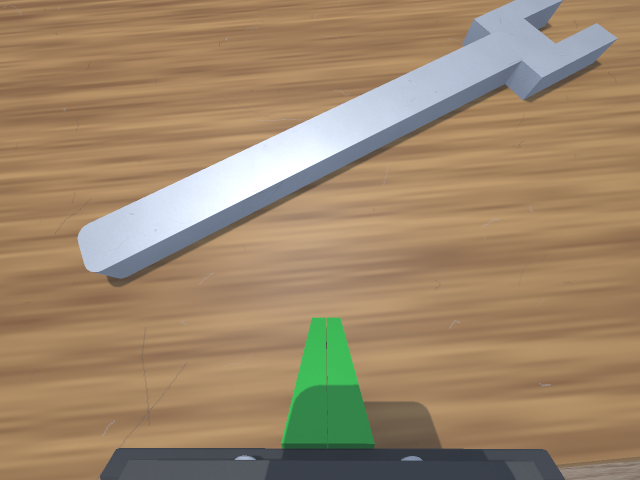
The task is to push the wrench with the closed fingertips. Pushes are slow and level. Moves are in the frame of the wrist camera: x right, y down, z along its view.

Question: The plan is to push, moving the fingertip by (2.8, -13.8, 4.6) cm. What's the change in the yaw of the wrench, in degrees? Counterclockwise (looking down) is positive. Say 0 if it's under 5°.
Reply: -20

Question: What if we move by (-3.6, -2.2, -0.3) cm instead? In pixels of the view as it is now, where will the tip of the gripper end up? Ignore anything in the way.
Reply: (233, 270)
